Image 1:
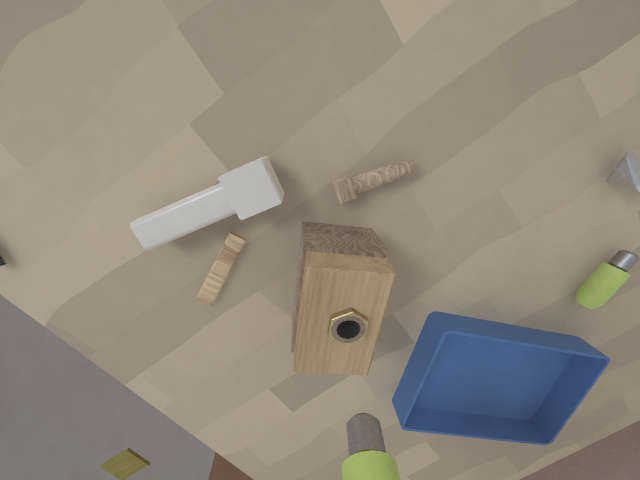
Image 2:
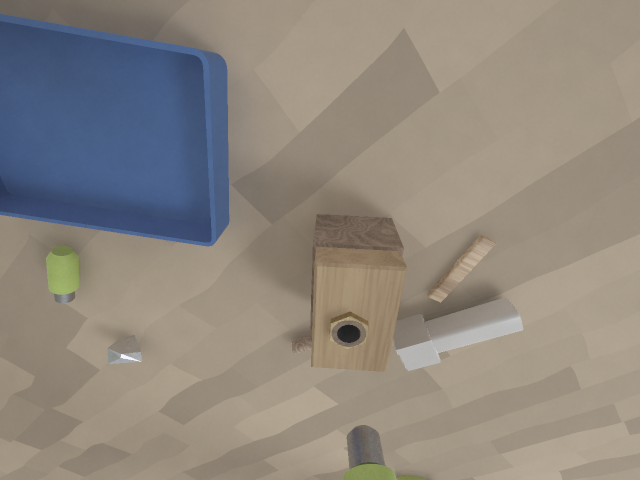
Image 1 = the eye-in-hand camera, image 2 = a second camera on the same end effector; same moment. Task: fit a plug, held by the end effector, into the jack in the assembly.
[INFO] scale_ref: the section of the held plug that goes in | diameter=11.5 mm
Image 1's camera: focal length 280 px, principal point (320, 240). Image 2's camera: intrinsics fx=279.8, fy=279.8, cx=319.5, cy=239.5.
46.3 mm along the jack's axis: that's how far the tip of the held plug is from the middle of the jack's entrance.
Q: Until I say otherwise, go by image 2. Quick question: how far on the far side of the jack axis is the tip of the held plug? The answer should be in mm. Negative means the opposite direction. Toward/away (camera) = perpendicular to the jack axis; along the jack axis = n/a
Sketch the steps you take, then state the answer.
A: Image 2: leading end at (362, 432), jack at (348, 333)
Image 1: leading end at (362, 420), jack at (348, 329)
Let g be the gap along the axis, d the offset away from image 2's camera, and s the offset to the right in image 2
s ≈ 2.5 mm
In image 2 it looks 33.3 mm out along the axis: 0.69 g + 0.72 d - 0.01 s = 33.3
In image 1 it looks 30.0 mm out along the axis: 0.69 g - 0.71 d - 0.14 s = 30.0
Solving: g = 46.1 mm, d = 2.1 mm
Answer: 2.1
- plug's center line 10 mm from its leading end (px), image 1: (367, 452)
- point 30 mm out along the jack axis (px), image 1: (360, 382)
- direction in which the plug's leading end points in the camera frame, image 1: [-0.01, -0.42, 0.91]
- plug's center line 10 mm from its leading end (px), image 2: (366, 464)
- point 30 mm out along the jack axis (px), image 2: (352, 387)
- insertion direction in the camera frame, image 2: [0.04, -0.42, 0.91]
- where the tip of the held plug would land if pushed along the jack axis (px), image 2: (353, 336)
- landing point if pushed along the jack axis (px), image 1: (343, 326)
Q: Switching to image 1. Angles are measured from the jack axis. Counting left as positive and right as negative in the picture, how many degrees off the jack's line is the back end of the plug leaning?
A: 3°
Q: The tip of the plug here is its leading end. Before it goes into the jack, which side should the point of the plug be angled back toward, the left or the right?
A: It should be angled back toward the left.
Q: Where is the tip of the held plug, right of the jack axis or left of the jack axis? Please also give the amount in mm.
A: 2.0 mm left
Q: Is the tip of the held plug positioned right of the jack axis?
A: no
